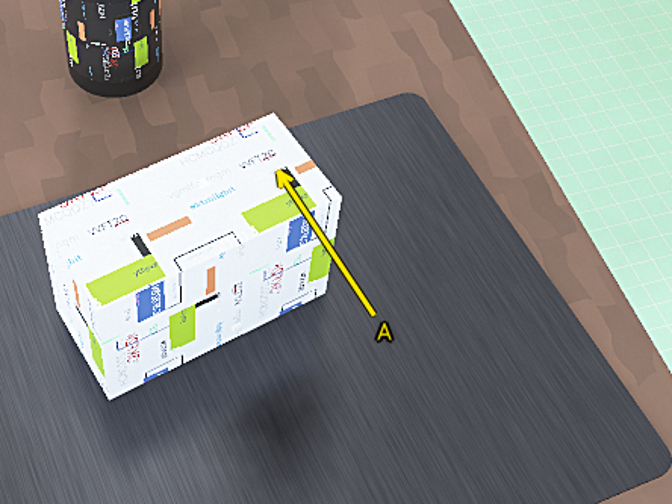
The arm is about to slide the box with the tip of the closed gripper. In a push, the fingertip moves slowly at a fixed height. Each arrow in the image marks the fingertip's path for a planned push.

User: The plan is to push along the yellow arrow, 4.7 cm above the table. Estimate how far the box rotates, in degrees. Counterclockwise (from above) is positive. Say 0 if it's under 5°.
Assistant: 45
